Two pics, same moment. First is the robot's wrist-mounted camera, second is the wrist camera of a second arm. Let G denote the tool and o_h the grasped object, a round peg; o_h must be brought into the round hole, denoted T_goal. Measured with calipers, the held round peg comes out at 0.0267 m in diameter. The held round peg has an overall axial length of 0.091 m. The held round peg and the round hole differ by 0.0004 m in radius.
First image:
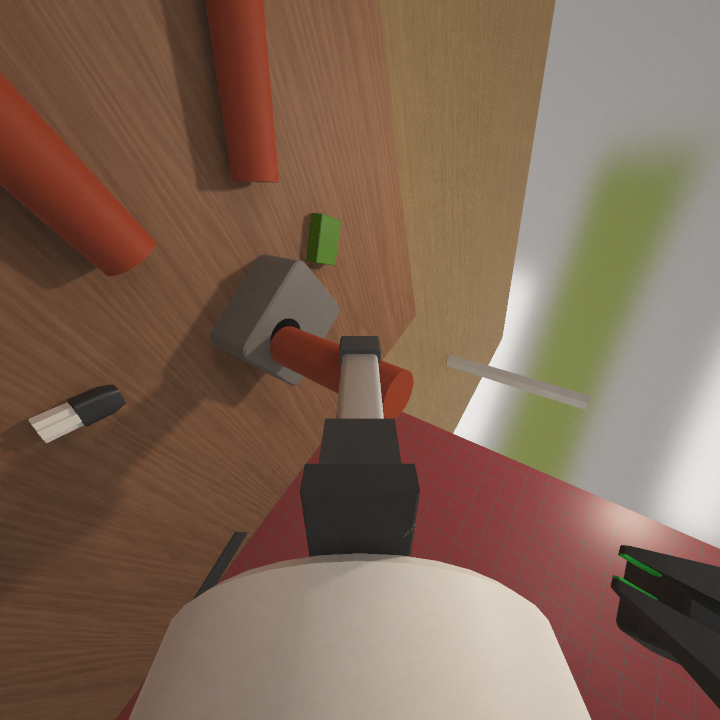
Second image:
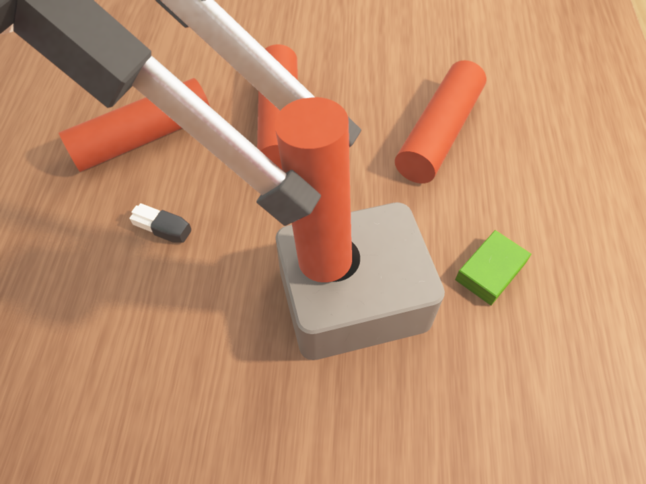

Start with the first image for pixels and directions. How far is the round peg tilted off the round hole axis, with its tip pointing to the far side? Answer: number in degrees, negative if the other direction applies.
4.0
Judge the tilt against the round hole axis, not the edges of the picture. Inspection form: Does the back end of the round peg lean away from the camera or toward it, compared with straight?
The back end leans 4.0° toward the camera.
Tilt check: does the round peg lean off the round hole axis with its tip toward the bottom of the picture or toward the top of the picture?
up
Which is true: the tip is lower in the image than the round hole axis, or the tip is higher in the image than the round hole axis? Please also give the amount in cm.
lower, 0.46 cm
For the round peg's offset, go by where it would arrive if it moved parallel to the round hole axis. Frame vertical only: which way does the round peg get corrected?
Toward the top
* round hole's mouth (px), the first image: (286,338)
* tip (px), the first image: (286,345)
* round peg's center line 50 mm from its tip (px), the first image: (340,369)
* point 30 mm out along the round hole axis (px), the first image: (319,350)
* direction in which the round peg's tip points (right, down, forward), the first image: [-0.76, -0.31, 0.57]
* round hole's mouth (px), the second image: (333,257)
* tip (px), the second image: (325,259)
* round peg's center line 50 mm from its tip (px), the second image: (318,194)
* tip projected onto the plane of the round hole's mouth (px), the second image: (325,261)
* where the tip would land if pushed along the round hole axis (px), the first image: (284,344)
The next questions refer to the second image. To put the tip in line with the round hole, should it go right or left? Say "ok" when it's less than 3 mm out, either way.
right
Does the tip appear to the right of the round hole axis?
no
